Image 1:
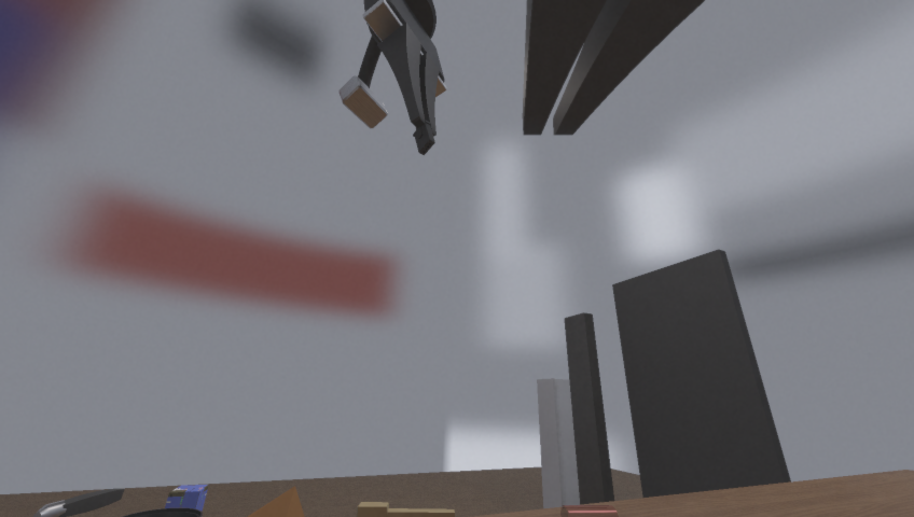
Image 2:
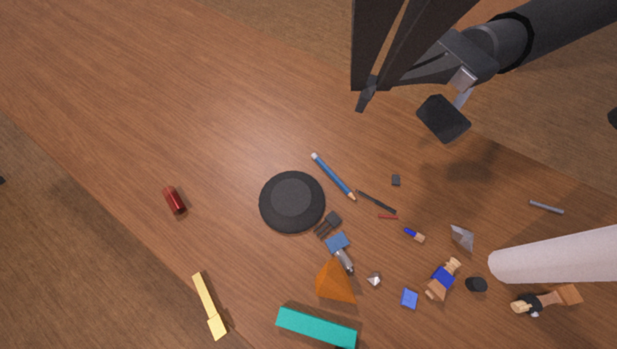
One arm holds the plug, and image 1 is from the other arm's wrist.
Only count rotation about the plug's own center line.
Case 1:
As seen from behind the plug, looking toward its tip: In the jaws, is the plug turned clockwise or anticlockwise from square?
Clockwise

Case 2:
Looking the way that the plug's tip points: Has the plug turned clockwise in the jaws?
Yes

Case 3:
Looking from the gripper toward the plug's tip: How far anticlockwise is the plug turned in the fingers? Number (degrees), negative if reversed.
-18
